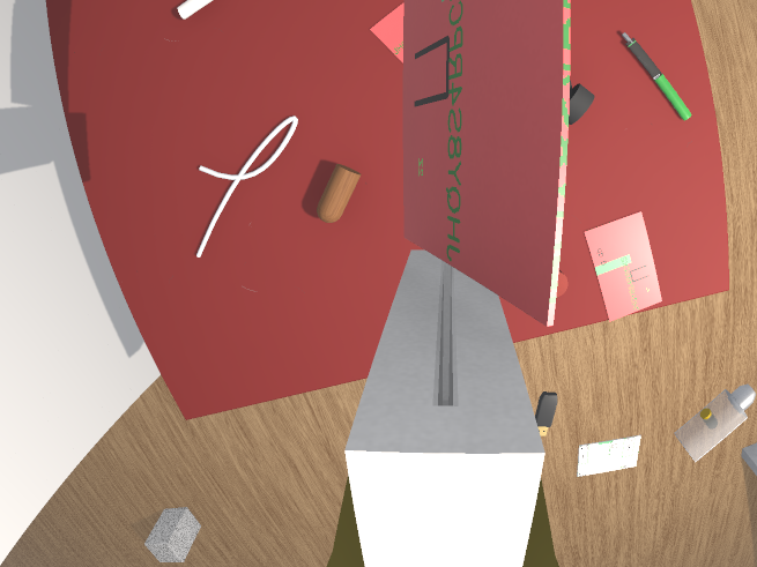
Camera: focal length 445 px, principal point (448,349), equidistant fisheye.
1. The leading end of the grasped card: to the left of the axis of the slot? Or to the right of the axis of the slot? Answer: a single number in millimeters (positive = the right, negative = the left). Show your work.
Tip at (455,267), slot at (446,303)
Gap along the axis ≈ 2.9 mm
Pushed straight in, it lands at (455,284)
Its miss has a component of 8.3 px to the right
Scale that way ≈ 6.31 px/mm
Offset = 8.3 / 6.31 = 1.3 mm
Answer: 1.3
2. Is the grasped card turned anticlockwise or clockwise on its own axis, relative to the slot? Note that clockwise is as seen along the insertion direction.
Anticlockwise
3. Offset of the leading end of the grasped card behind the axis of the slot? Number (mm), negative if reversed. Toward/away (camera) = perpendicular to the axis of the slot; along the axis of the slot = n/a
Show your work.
Tip at (455,267), slot at (446,303)
Gap along the axis ≈ 2.9 mm
Pushed straight in, it lands at (455,284)
Its miss has a component of 18.7 px away from the viewer
Scale that way ≈ 2.02 px/mm
Offset = 18.7 / 2.02 = 9.3 mm
Answer: 9.3
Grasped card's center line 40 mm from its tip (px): (459,25)
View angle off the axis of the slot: 70°
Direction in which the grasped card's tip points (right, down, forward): [-0.01, 0.90, 0.44]
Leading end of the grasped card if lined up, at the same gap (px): (447,284)
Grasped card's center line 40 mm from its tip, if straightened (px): (460,25)
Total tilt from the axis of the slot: 0°
